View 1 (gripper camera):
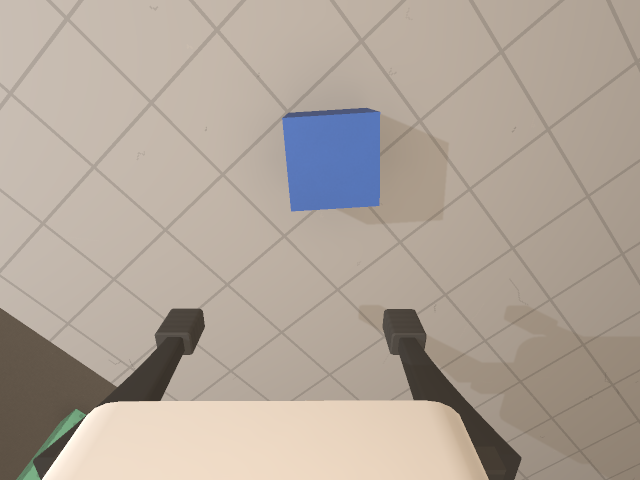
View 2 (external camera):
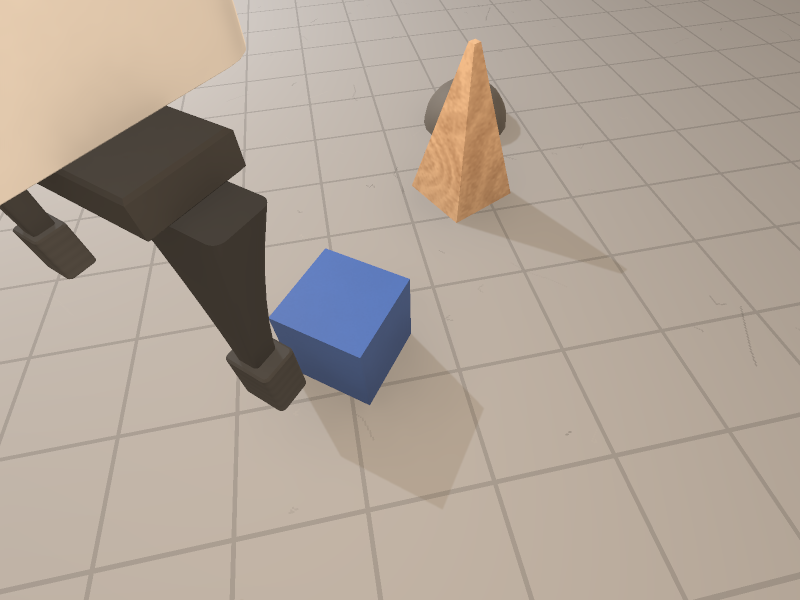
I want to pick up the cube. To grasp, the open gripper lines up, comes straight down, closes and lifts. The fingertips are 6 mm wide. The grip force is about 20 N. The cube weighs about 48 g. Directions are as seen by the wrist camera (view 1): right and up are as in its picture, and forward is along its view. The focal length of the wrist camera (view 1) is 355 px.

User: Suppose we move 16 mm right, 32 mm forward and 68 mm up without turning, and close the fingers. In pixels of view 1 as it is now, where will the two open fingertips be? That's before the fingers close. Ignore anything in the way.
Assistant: [262, 150] and [404, 152]

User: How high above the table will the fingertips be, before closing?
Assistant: 20 mm

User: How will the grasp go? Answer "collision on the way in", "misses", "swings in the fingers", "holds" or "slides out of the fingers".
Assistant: holds

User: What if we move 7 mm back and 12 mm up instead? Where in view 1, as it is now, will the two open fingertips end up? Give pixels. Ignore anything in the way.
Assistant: [198, 286] and [386, 287]

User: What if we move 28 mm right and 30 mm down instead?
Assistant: [283, 402] and [461, 401]

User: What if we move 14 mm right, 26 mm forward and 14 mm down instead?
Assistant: [255, 338] and [403, 338]

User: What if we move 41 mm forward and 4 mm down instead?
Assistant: [232, 307] and [367, 307]

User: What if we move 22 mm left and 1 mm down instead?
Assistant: [143, 321] and [323, 322]

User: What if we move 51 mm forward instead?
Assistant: [236, 295] and [364, 296]

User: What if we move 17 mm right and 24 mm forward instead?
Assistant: [262, 305] and [412, 306]
